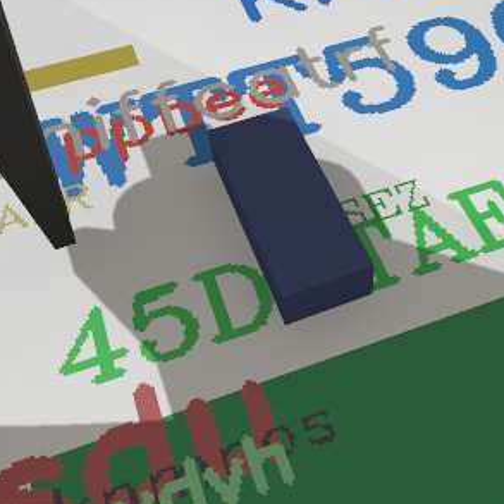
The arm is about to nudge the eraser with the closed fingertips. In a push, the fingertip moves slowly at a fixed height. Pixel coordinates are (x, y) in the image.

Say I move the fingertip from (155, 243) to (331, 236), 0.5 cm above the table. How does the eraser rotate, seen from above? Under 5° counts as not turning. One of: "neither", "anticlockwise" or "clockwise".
anticlockwise

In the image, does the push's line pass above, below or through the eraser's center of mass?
Below it

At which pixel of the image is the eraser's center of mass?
(286, 208)
